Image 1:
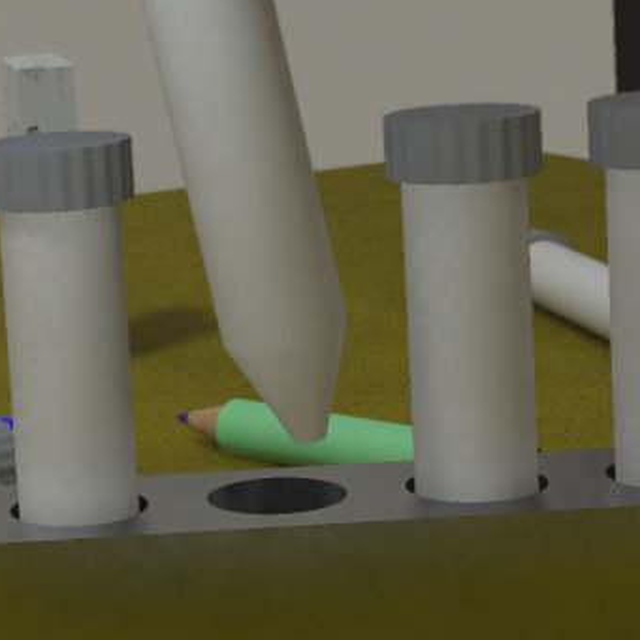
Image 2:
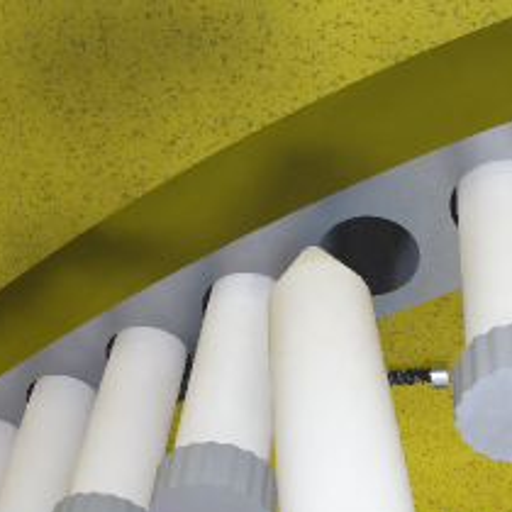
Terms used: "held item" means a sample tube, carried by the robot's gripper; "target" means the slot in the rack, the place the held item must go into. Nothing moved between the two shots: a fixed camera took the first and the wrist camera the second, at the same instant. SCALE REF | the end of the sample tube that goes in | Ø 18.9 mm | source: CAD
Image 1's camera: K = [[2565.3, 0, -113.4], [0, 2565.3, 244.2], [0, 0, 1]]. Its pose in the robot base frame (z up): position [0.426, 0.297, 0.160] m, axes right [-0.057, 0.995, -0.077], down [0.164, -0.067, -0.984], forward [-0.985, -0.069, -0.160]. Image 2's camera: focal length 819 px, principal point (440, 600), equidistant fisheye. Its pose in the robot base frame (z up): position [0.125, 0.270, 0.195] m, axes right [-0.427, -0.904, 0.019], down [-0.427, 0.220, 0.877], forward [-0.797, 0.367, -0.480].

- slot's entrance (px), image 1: (276, 495)
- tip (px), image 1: (310, 439)
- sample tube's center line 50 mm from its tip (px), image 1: (235, 119)
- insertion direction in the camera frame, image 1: [0.08, 0.98, 0.16]
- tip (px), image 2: (312, 256)
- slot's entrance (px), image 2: (368, 257)
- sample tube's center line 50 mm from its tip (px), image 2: (335, 435)
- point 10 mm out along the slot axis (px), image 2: (366, 286)
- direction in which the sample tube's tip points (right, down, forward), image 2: [-0.18, -0.83, 0.53]
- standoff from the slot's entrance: 11.9 mm
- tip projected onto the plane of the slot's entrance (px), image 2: (318, 222)
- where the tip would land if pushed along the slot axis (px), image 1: (314, 516)
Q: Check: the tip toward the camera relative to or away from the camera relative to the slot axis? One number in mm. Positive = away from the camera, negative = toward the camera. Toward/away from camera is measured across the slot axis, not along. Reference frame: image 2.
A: -8.2
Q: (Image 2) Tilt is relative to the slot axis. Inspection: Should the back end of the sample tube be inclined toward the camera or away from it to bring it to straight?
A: The back end should be inclined 5° away from the camera.
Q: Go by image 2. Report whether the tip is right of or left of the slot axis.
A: left
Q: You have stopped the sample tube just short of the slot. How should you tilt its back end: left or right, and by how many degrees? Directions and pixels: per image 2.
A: Left, 8°
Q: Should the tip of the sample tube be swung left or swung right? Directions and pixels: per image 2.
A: It should be swung right.
